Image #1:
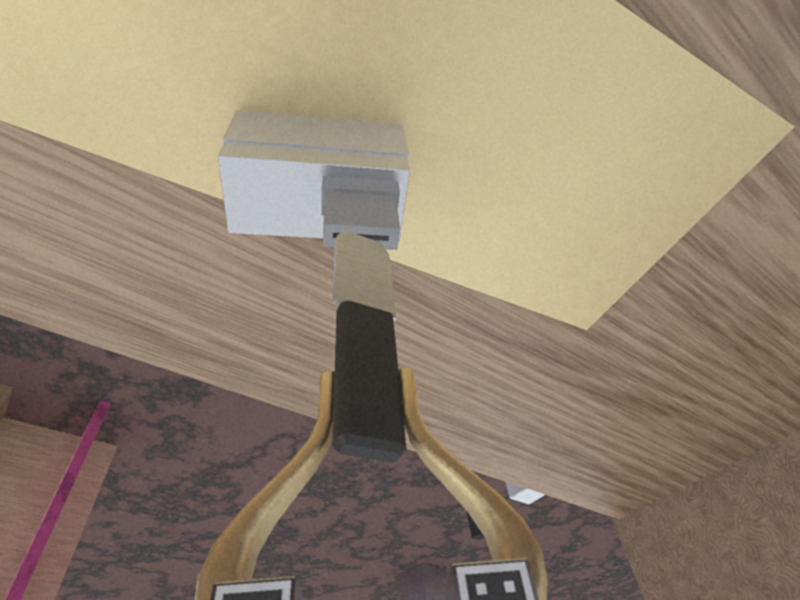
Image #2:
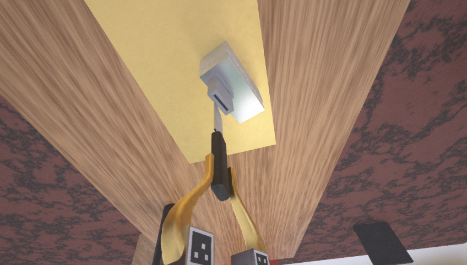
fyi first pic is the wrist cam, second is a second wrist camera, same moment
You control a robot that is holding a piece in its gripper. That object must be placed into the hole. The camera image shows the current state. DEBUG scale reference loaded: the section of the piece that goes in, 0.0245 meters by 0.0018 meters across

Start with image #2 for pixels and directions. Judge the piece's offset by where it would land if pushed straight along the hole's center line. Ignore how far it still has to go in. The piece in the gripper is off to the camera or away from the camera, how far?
Away from the camera, 2.7 mm.
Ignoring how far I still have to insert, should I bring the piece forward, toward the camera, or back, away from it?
I should bring it forward.
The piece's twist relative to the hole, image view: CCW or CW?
CW
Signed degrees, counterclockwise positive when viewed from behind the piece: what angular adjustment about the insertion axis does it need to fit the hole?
+19
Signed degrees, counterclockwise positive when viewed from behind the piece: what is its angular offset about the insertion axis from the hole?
-19
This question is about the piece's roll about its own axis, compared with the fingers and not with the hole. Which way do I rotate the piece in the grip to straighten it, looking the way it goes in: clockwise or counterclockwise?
counterclockwise
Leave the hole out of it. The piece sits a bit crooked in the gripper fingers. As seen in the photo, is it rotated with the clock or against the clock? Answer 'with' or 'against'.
with
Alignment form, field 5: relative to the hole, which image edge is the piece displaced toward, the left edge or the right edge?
Left edge
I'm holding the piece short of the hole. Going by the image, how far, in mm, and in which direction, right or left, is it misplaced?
3.9 mm, left
